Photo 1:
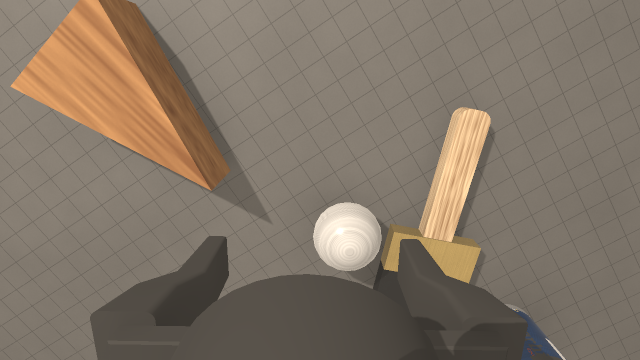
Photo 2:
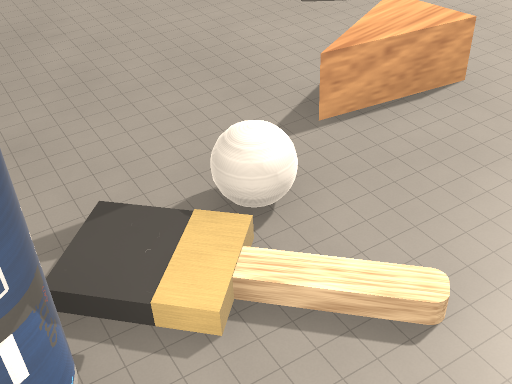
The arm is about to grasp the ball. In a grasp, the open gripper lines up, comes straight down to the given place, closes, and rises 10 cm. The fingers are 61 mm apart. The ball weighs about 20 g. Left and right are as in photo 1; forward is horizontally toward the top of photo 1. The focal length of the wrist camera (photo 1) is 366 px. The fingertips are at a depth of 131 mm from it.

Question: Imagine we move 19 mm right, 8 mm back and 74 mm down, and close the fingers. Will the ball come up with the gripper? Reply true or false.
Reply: false

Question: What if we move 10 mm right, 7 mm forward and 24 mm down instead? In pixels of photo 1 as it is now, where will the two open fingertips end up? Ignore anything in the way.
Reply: [265, 214] and [413, 216]

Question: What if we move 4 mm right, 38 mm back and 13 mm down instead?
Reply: [250, 322] and [395, 324]
